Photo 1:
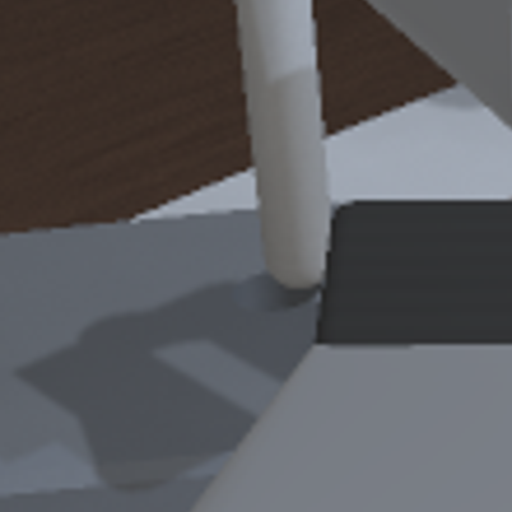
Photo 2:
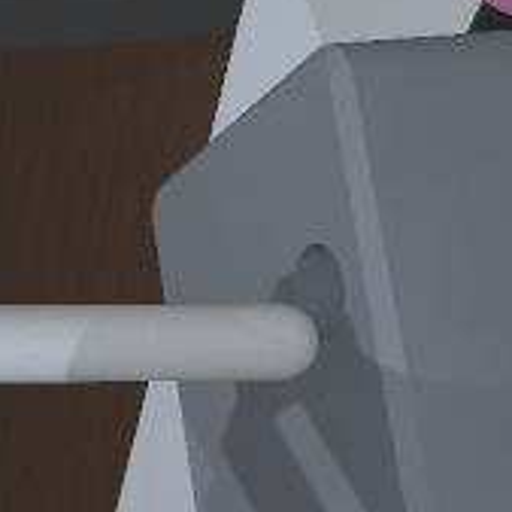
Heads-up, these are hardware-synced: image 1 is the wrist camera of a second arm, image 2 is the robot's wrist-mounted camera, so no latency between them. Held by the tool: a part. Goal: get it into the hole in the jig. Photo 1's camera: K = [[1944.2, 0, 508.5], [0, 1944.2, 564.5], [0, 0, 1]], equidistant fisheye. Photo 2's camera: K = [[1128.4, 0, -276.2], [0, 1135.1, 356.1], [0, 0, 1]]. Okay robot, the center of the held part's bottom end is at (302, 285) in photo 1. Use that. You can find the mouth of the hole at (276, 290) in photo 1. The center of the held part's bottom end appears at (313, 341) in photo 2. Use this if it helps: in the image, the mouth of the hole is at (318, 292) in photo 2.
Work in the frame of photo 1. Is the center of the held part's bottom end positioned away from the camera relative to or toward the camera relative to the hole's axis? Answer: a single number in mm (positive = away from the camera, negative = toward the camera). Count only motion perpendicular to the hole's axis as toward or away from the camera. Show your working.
Photo 1: leading end at (302, 285), hole at (276, 290)
Photo 2: leading end at (313, 341), hole at (318, 292)
Let g be the gap along the axis, d the offset away from photo 1's camera, and s the offset to the right in photo 1
s ≈ 3.1 mm
In photo 1 it looks 0.1 mm out along the axis: 0.89 g + 0.45 d = 0.1
In photo 2 it looks 5.2 mm across the axis (down is positive): -0.97 d - 0.25 s = 5.2
Solving: g = 3.2 mm, d = -6.2 mm
Final answer: -6.2

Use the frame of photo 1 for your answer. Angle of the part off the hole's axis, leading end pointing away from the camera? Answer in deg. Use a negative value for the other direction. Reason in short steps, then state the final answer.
Leading end at (302, 285)
30 mm back along its center line: (277, 37)
If it were straight, that would be at (275, 43)
The difference has a component of 6.2 px away from the camera
At about 2.98 px/mm, that's 6.2 / 2.98 = 2.1 mm
Its back end leans asin(2.1 / 30) = 4° that way, so its leading end points toward the camera
Final answer: -4

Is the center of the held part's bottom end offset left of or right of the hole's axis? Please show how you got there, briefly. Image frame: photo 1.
Leading end at (302, 285), hole at (276, 290)
Gap along the axis ≈ 3.3 mm
Pushed straight in, it lands at (305, 310)
Its miss has a component of 26.4 px right
Scale that way ≈ 8.45 px/mm
Offset = 26.4 / 8.45 = 3.1 mm
Final answer: Right
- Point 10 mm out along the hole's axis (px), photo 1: (267, 214)
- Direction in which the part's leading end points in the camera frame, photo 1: [0.05, 0.85, 0.52]
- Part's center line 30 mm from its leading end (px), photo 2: (32, 343)
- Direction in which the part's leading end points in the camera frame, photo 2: [1.00, -0.01, 0.00]
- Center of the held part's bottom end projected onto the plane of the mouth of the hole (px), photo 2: (344, 339)

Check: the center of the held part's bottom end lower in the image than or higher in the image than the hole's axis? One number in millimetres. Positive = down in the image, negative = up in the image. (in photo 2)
5.3

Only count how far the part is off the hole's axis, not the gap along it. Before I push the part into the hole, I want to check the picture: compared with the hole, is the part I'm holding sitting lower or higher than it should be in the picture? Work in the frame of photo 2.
lower
